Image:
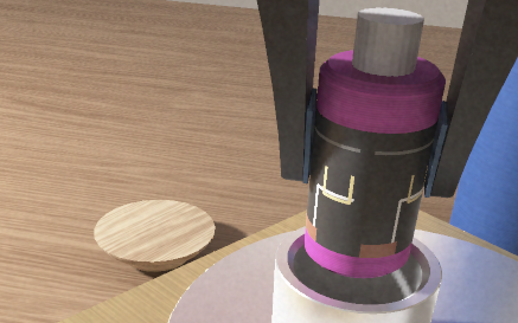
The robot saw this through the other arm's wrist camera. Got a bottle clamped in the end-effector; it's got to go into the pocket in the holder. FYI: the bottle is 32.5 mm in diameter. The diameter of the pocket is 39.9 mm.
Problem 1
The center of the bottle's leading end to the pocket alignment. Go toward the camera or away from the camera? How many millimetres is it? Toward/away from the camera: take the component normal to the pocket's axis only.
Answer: toward, 3.2 mm

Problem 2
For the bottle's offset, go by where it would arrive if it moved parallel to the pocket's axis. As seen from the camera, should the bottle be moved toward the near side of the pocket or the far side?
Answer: near

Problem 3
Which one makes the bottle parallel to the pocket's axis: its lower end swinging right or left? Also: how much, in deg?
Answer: 0°

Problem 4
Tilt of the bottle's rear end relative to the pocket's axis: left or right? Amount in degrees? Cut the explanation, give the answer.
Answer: 0°
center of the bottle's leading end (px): (355, 251)
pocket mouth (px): (358, 260)
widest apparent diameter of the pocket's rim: 130 px
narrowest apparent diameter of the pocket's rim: 71 px
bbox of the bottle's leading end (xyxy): [310, 228, 401, 278]
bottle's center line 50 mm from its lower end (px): (379, 92)
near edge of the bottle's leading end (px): (351, 277)
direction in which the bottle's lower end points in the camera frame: [-0.05, 0.79, 0.61]
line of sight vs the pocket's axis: 57°
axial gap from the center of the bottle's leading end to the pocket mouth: 1.2 mm
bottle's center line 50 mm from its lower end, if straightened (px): (378, 92)
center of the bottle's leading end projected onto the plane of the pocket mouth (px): (355, 254)
